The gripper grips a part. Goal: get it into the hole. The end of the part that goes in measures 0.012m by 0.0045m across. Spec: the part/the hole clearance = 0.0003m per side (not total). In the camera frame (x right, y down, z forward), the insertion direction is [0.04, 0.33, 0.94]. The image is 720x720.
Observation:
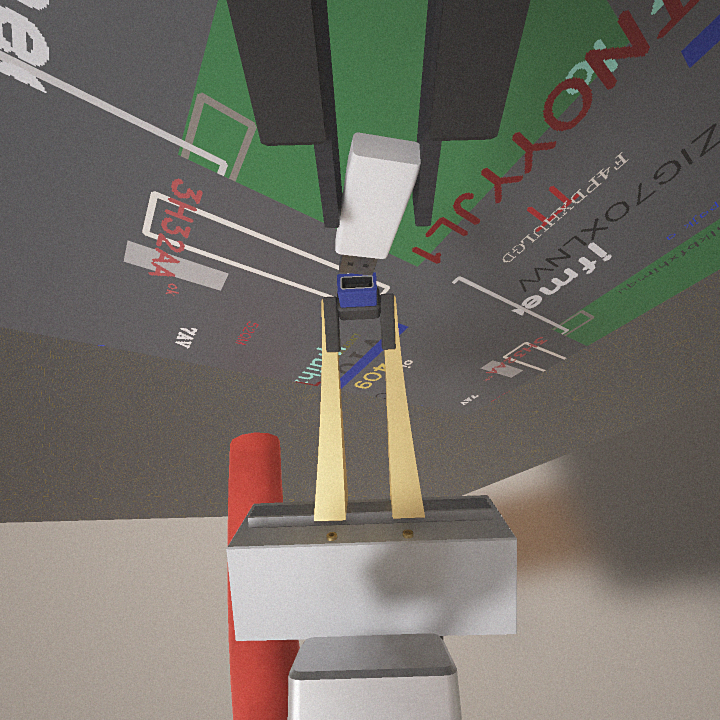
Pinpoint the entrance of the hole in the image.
[356, 282]
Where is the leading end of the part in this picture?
[355, 268]
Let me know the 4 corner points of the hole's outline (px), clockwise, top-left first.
[341, 277], [371, 276], [372, 286], [341, 288]
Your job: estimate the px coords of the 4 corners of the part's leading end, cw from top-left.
[339, 261], [372, 265], [372, 276], [338, 272]
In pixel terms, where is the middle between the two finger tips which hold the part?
[377, 213]
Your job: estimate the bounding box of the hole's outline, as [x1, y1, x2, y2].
[341, 276, 372, 288]
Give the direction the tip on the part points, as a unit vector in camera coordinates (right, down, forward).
[-0.16, 0.34, 0.93]
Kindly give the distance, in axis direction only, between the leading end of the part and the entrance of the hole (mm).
19.2
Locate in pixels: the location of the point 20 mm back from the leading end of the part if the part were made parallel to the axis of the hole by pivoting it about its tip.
[352, 231]
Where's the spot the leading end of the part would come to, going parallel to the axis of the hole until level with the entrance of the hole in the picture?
[358, 295]
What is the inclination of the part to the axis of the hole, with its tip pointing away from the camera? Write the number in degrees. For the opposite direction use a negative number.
0
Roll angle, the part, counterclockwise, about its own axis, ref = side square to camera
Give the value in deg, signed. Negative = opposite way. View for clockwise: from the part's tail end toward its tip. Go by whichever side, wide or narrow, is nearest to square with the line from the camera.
12
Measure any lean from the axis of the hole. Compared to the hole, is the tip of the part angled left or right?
Left.
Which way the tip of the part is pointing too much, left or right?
It points too much to the left.
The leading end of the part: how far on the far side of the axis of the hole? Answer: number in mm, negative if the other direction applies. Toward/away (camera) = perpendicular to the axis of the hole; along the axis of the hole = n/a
-6.2
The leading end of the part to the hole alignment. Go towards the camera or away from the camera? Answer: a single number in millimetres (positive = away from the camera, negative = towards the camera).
6.2
